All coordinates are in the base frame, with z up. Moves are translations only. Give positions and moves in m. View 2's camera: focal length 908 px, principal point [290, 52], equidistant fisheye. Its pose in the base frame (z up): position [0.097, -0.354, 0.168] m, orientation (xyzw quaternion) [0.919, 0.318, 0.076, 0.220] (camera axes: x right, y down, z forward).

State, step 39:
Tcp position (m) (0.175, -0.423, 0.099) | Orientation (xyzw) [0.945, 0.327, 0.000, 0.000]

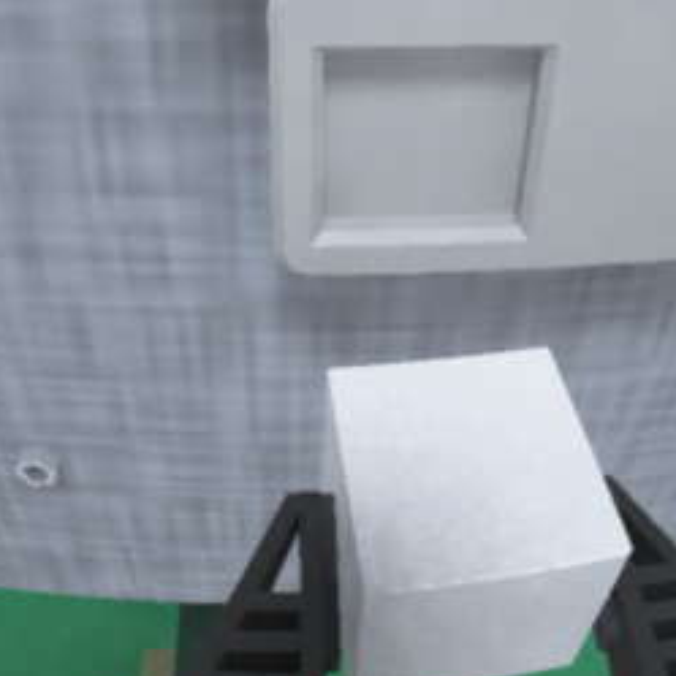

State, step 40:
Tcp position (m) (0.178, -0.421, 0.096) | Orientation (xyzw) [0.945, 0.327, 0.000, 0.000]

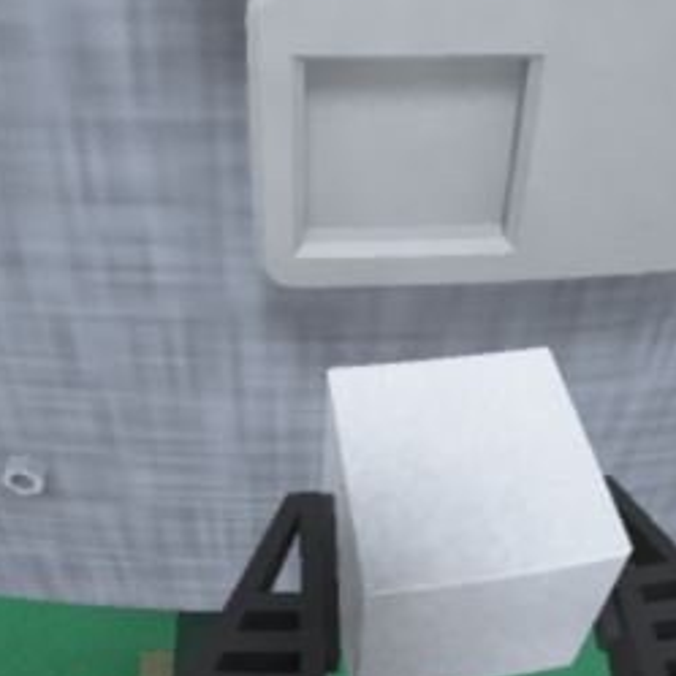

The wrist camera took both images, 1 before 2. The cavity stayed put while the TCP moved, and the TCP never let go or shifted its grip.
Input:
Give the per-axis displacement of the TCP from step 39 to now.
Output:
(0.003, 0.002, -0.003)
